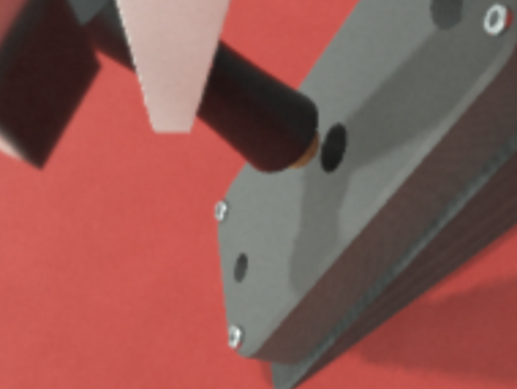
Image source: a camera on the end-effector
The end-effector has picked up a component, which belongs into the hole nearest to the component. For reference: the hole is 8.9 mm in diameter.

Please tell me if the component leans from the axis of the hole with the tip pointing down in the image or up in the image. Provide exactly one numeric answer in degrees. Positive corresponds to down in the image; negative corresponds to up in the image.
+16.2

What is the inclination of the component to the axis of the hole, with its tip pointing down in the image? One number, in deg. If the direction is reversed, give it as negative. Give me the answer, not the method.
+16.2

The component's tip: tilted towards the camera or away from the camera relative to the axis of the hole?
away

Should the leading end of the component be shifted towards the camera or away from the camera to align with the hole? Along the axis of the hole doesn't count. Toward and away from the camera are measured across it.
away

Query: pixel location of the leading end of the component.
x=300, y=147

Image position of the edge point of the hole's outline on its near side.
x=344, y=150

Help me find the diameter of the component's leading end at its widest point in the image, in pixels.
46 px

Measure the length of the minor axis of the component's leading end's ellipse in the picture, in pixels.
32 px

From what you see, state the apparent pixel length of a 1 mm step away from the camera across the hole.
2.6

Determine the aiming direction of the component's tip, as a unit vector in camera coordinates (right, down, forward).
[0.66, 0.46, 0.60]

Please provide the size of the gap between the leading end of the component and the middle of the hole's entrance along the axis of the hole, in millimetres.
8 mm

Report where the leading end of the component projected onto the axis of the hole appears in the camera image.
x=295, y=138

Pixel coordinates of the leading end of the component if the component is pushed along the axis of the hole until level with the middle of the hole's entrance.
x=339, y=157

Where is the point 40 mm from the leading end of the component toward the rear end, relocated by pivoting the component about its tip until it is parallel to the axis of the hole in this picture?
x=87, y=92
